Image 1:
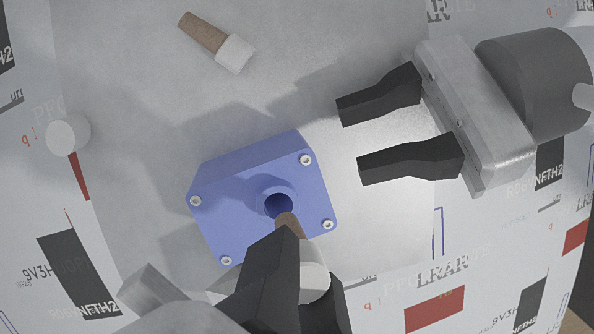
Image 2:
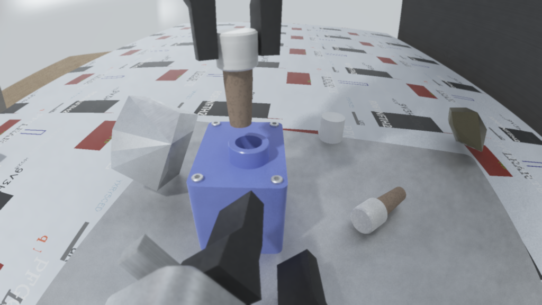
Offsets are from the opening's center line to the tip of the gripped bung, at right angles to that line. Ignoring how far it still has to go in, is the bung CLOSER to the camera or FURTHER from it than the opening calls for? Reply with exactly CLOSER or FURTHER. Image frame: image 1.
FURTHER
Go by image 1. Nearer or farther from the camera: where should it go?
nearer
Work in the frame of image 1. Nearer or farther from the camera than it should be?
farther
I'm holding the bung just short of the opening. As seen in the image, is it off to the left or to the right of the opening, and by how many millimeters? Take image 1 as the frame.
To the right, 2 mm
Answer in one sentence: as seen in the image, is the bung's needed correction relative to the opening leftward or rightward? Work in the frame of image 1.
Its needed correction is leftward.
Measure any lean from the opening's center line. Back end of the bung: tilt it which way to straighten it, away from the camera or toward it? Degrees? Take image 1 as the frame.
Toward the camera, 2°
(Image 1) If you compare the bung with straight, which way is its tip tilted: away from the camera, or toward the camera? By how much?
Toward the camera, 2 degrees
